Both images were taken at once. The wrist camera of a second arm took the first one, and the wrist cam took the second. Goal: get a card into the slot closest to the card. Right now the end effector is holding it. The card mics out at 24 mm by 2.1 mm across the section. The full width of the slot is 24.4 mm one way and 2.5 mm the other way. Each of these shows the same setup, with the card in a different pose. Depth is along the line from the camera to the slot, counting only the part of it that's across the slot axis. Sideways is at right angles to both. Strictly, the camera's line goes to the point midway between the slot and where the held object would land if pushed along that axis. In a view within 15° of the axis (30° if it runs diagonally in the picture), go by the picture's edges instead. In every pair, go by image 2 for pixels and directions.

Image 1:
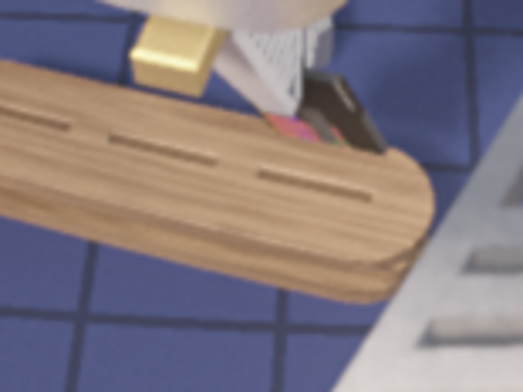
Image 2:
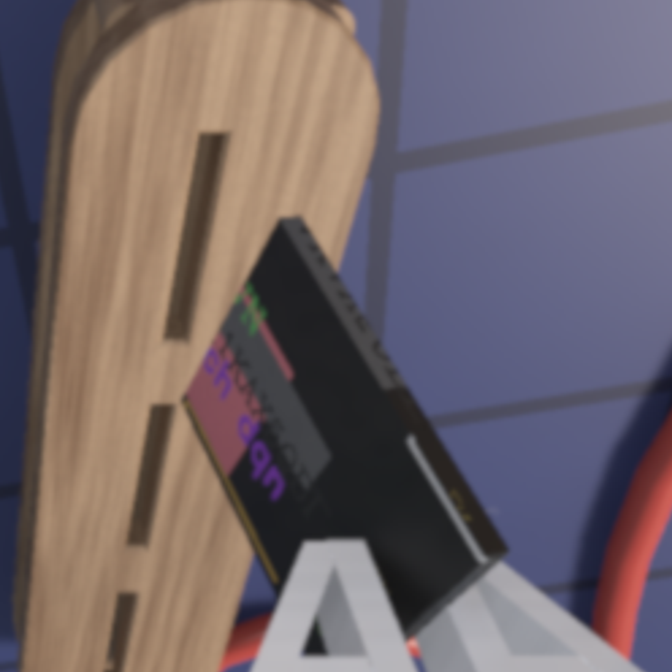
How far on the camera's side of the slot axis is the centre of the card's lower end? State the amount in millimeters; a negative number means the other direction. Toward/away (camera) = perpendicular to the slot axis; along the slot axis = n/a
+3.1
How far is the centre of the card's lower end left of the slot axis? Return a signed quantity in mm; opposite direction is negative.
-1.7
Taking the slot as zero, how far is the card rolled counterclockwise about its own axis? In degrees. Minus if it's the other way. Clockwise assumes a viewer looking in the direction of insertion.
-7
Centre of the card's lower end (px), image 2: [234, 315]
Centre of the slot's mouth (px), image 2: [192, 246]
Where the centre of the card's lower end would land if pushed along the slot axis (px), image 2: [200, 215]

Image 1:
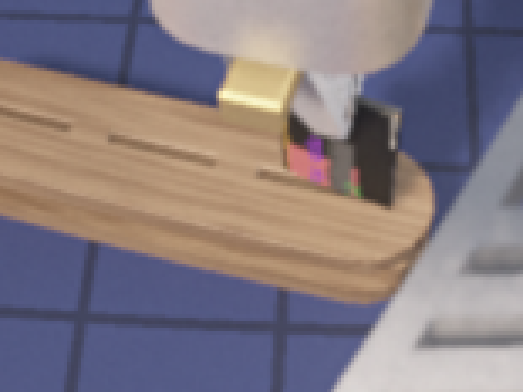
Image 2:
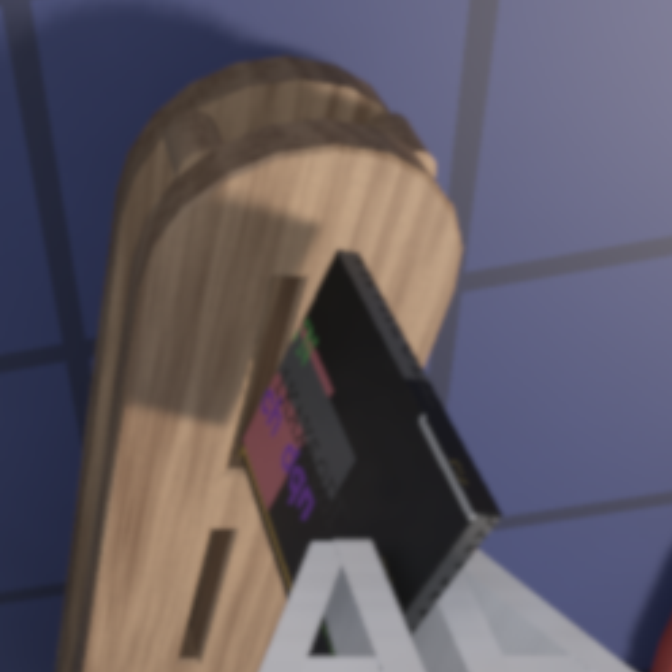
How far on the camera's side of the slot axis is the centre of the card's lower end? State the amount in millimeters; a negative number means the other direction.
+4.3
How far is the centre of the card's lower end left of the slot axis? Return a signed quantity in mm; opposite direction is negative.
-3.6
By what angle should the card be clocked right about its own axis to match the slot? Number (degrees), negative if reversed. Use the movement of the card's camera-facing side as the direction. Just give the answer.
-10
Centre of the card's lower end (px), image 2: [293, 357]
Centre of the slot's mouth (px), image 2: [261, 383]
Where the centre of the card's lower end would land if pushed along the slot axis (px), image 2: [286, 339]

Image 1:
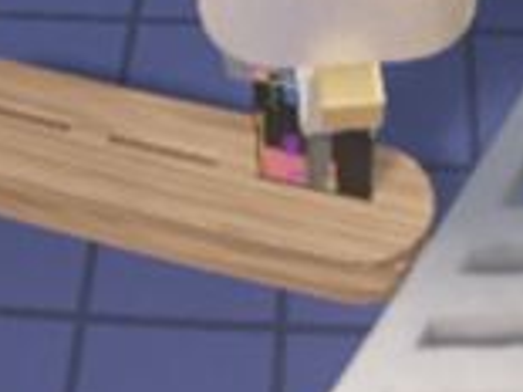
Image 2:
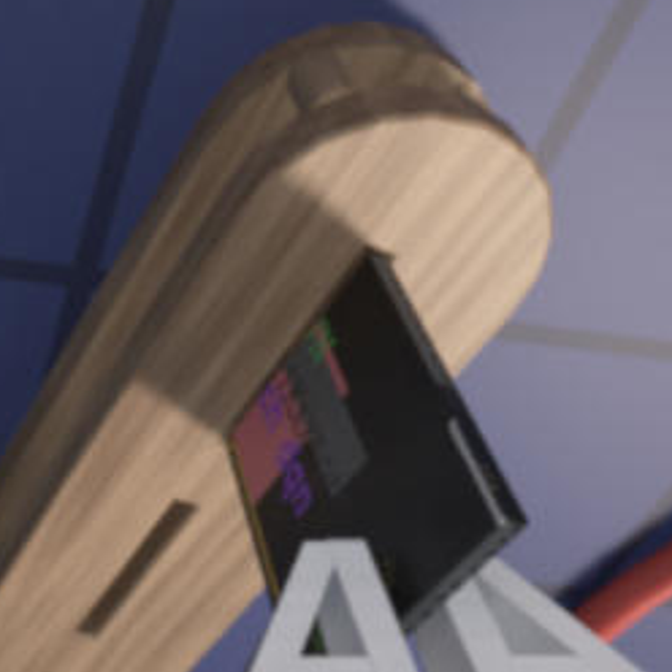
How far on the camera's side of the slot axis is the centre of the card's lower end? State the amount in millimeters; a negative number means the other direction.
0.0
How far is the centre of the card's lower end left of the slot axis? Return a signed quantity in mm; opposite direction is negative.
-0.1
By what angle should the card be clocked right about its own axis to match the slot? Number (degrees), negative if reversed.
0
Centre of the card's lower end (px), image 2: [300, 357]
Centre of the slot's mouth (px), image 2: [299, 356]
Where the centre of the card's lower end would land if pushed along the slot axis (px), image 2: [300, 355]

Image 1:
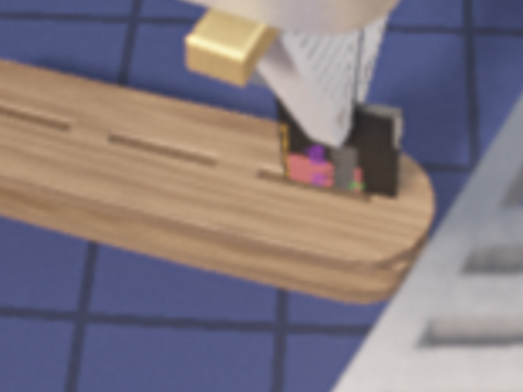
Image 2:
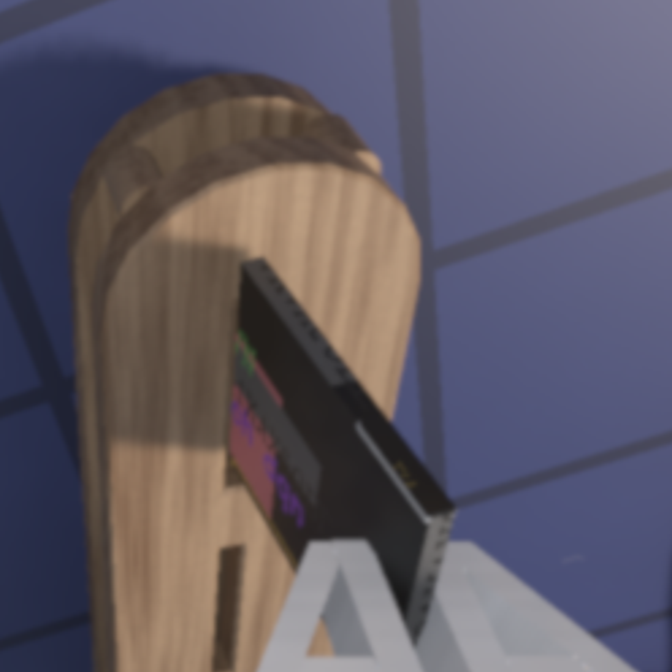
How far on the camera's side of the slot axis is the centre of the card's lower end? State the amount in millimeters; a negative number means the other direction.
+5.3
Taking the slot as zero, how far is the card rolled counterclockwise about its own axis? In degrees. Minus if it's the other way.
+1
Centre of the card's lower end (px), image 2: [244, 365]
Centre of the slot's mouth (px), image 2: [242, 402]
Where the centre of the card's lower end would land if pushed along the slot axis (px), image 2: [241, 359]

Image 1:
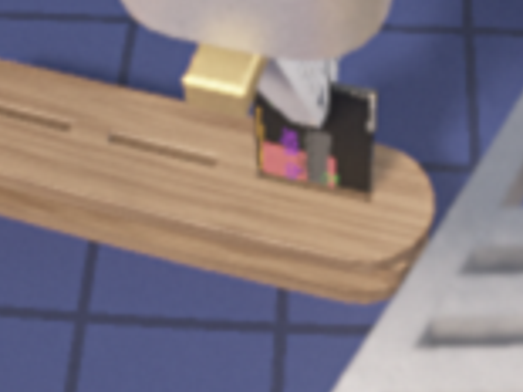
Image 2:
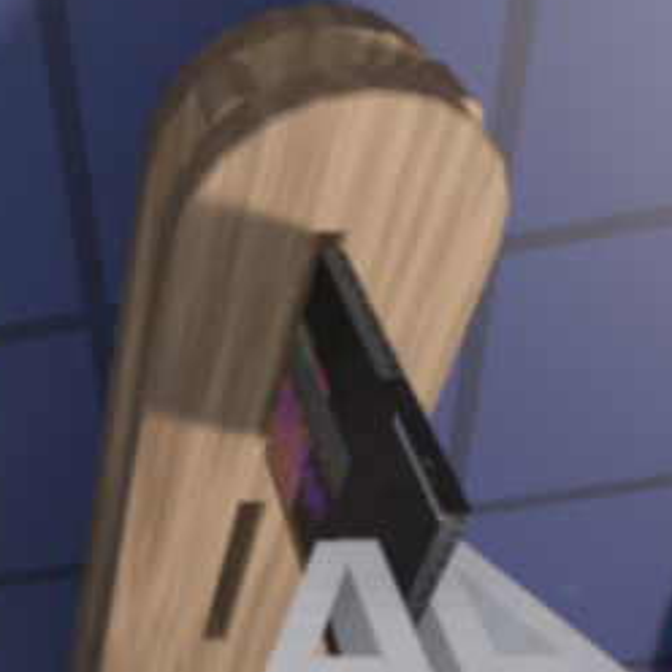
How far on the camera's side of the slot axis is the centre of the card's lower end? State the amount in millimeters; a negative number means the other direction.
0.0
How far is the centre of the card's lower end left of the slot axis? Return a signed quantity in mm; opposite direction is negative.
0.0
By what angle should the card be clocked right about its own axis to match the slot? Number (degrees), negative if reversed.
0
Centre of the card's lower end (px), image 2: [300, 357]
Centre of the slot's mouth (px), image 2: [296, 345]
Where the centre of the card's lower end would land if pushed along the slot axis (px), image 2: [296, 345]
